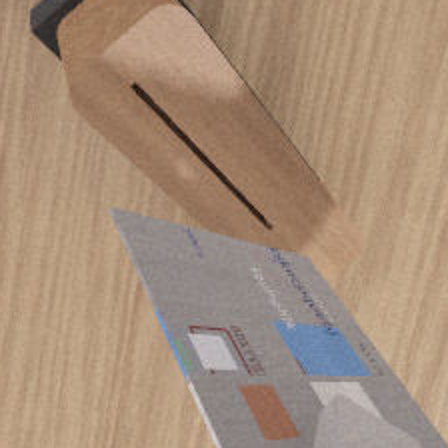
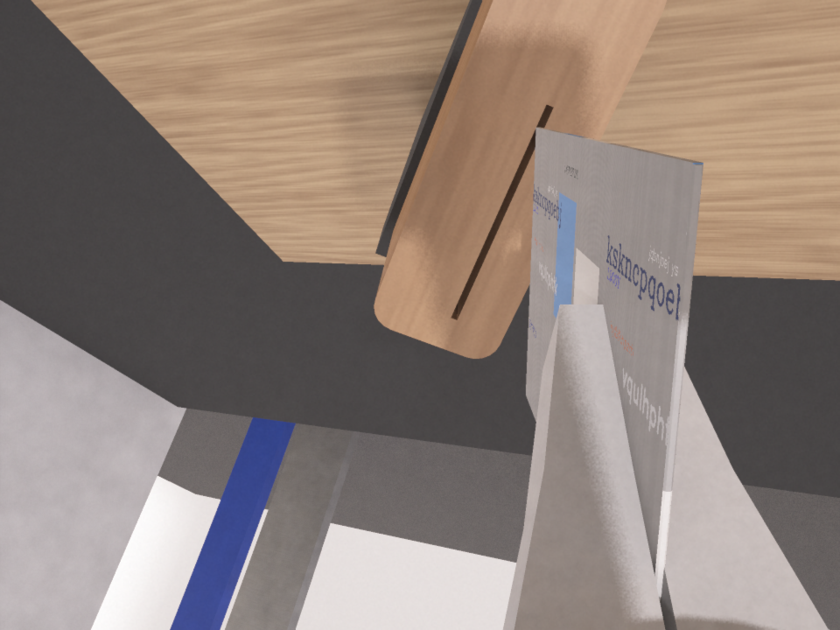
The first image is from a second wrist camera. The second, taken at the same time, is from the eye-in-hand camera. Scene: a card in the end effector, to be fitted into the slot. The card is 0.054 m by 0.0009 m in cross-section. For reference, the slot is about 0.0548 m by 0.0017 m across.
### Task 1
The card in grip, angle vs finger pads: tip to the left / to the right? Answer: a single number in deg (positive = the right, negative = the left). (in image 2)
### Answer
-1
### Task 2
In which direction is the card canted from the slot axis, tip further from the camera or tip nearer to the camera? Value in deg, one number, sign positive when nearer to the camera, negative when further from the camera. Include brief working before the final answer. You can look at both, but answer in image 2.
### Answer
Tip at [532, 267]
50 mm back along its center line: [587, 342]
If it were straight, that would be at [558, 401]
The difference has a component of 51.4 px nearer to the camera
At about 6.21 px/mm, that's 51.4 / 6.21 = 8.3 mm
Its back end leans asin(8.3 / 50) = 10° that way, so its tip points further from the camera
=> -10
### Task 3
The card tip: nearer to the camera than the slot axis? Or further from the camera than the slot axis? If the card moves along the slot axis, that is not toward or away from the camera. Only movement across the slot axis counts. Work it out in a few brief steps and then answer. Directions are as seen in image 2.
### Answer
Image 2: tip at [532, 267], slot at [498, 219]
Image 1: tip at [224, 236], slot at [211, 166]
Let g be the gap along the axis, d the offset away from image 2's camera, and s the offset to the right in image 2
s ≈ 5.6 mm
In image 2 it looks 10.1 mm out along the axis: 0.33 g + 0.94 d - 0.05 s = 10.1
In image 1 it looks 14.5 mm out along the axis: 0.49 g - 0.64 d + 0.6 s = 14.5
Solving: g = 25.5 mm, d = 2.1 mm
=> further
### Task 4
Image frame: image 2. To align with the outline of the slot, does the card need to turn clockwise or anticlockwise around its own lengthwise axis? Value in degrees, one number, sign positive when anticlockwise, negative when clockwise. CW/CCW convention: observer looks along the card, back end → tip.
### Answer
-21
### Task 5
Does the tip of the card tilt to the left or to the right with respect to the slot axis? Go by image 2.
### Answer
left
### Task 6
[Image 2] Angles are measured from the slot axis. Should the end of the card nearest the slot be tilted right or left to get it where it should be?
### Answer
right
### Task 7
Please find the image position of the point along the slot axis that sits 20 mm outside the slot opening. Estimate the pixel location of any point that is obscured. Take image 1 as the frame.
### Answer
[234, 204]
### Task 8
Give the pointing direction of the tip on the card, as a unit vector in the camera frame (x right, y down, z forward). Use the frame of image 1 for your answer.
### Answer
[-0.50, -0.65, 0.57]
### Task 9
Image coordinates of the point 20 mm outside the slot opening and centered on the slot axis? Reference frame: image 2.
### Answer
[502, 251]
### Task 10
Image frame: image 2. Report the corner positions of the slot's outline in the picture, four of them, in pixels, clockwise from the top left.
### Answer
[545, 107], [552, 110], [458, 318], [451, 315]
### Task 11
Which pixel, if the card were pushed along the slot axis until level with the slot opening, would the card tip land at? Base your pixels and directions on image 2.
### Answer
[524, 224]
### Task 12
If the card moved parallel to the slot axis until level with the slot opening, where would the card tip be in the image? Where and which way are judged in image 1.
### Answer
[197, 184]
